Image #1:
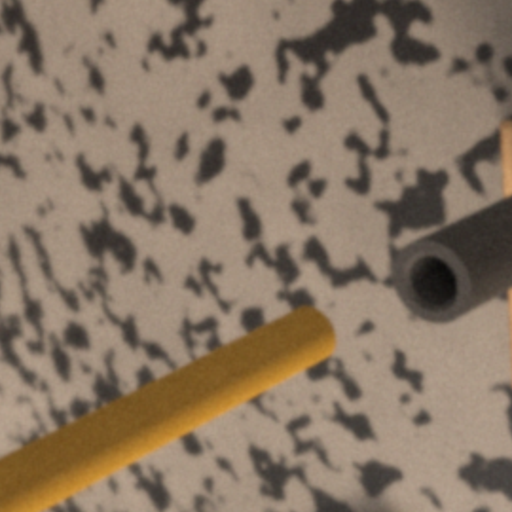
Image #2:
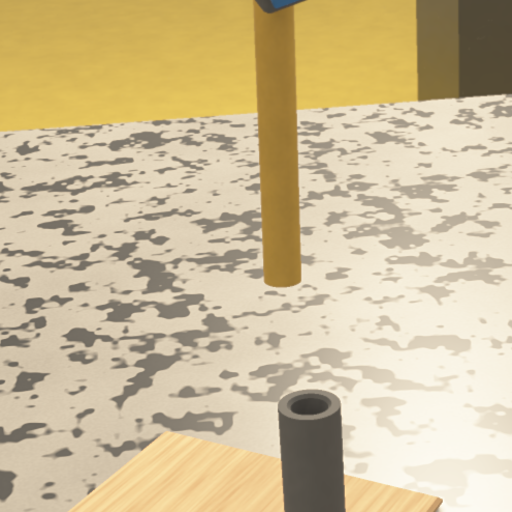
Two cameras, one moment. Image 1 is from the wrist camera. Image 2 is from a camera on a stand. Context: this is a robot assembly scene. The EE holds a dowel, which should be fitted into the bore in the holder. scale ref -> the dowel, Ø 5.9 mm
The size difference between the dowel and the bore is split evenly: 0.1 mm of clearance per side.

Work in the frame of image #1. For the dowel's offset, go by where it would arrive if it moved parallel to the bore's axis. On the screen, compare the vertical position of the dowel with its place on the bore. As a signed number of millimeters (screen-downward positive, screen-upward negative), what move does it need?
+0.9 mm
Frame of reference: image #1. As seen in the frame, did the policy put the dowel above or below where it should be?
Above
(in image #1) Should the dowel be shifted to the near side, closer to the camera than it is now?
No
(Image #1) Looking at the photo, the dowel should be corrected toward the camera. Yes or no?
No
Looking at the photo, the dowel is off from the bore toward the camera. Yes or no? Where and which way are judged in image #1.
Yes
